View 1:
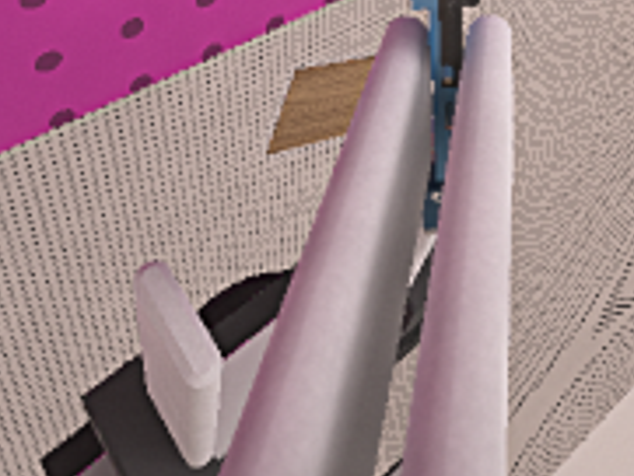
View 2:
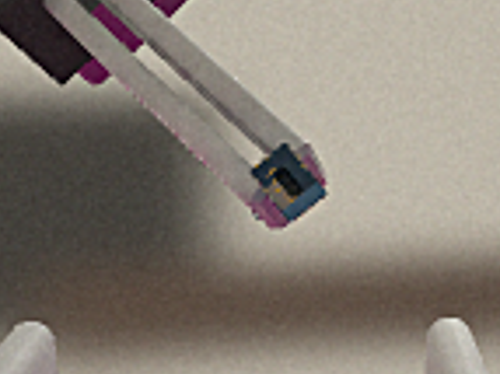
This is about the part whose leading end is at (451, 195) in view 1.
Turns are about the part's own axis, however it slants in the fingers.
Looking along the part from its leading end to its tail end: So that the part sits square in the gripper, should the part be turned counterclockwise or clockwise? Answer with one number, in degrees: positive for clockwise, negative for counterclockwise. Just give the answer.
-7
